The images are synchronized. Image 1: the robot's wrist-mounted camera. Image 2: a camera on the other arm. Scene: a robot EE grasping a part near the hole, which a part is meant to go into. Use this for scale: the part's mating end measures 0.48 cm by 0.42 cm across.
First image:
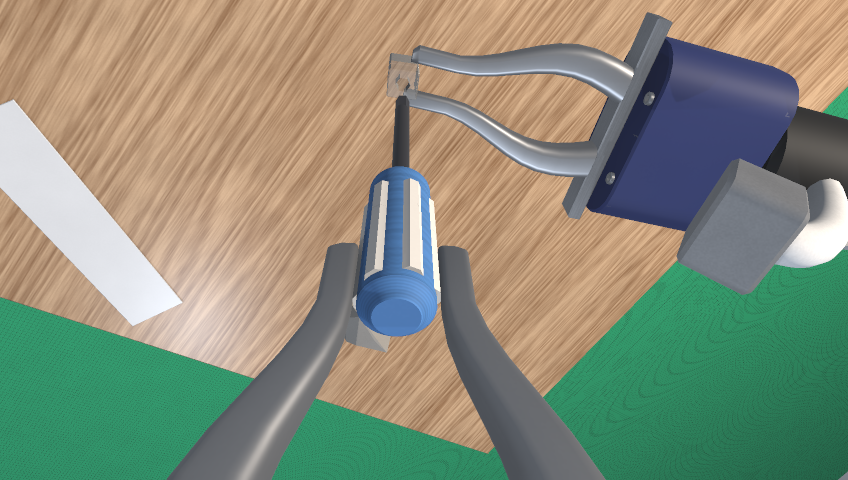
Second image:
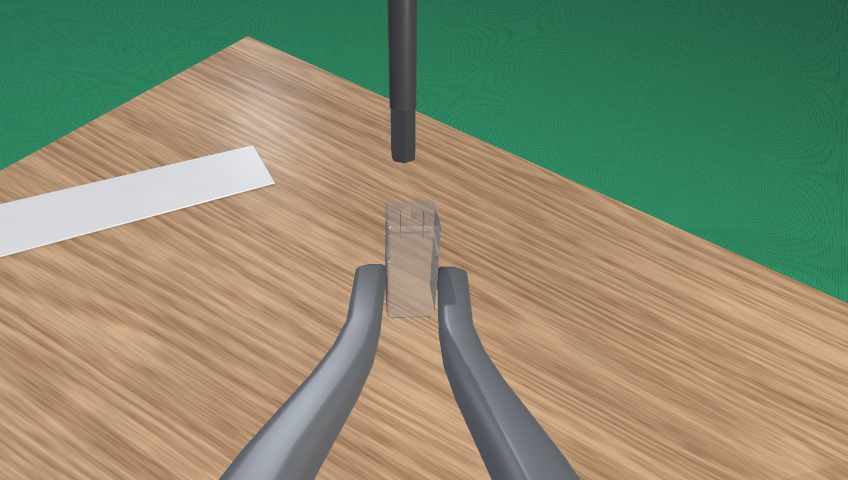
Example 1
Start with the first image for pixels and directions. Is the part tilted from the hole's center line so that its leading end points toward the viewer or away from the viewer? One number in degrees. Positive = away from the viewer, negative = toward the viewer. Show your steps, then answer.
Leading end at (402, 100)
50 mm back along its center line: (400, 164)
If it were straight, that would be at (403, 160)
The difference has a component of 3.7 px away from the viewer
At about 3.35 px/mm, that's 3.7 / 3.35 = 1.1 mm
Its back end leans asin(1.1 / 50) = 1° that way, so its leading end points toward the viewer
=> -1

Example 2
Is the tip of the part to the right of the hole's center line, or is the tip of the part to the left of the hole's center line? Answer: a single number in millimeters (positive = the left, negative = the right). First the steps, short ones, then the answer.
Leading end at (402, 100), hole at (402, 84)
Gap along the axis ≈ 11.7 mm
Pushed straight in, it lands at (402, 90)
Its miss has a component of 0.7 px to the left
Scale that way ≈ 2.71 px/mm
Offset = 0.7 / 2.71 = 0.3 mm
=> 0.3

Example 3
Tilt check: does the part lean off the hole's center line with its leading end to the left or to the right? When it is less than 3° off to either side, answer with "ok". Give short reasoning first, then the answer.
Leading end at (402, 100)
50 mm back along its center line: (400, 164)
If it were straight, that would be at (403, 160)
The difference has a component of 3.0 px to the left
At about 3.63 px/mm, that's 3.0 / 3.63 = 0.8 mm
Its back end leans asin(0.8 / 50) = 1° that way, so its leading end points to the right
=> ok

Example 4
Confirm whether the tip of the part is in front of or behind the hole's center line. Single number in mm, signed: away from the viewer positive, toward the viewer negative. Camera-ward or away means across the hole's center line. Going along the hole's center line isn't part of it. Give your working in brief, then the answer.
The first image: leading end at (402, 100), hole at (402, 84)
The second image: leading end at (403, 158), hole at (412, 212)
Let g be the gap along the axis, d the offset away from the first image's camera, and s the offset to the right in the first image
s ≈ -0.3 mm
In the first image it looks 5.4 mm out along the axis: 0.29 g + 0.96 d = 5.4
In the second image it looks 10.1 mm out along the axis: 0.87 g - 0.12 d - 0.47 s = 10.1
Solving: g = 11.7 mm, d = 2.1 mm
=> 2.1
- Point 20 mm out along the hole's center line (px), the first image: (403, 102)
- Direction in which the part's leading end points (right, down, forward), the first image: [-0.03, -0.58, 0.81]
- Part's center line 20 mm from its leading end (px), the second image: (402, 47)
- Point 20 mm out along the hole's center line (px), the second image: (415, 116)
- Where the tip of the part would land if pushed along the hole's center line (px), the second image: (401, 213)

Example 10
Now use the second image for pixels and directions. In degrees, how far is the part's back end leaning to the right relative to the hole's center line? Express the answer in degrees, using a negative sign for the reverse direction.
-1

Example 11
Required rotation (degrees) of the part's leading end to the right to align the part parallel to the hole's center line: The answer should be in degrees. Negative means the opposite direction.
-1
